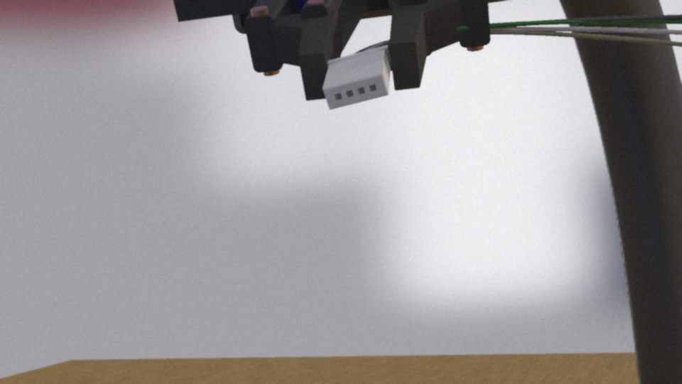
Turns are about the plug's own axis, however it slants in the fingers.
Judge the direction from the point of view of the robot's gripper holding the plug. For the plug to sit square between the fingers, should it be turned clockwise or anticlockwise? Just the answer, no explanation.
Anticlockwise
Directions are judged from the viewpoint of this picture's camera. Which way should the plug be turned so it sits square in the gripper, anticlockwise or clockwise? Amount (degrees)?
8 deg clockwise
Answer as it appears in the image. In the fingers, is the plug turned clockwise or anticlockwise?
Anticlockwise
